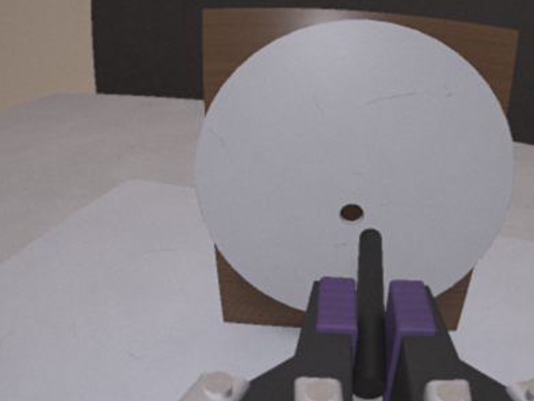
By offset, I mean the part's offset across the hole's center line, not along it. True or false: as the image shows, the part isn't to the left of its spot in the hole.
True

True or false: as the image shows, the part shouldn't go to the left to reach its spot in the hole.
False

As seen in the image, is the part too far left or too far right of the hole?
Too far right

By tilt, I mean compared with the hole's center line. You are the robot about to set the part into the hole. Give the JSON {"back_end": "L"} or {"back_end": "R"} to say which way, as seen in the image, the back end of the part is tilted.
{"back_end": "L"}

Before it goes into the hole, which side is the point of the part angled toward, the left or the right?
It's angled toward the right.

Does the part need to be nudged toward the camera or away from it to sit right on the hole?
Toward it

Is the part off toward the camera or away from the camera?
away from the camera
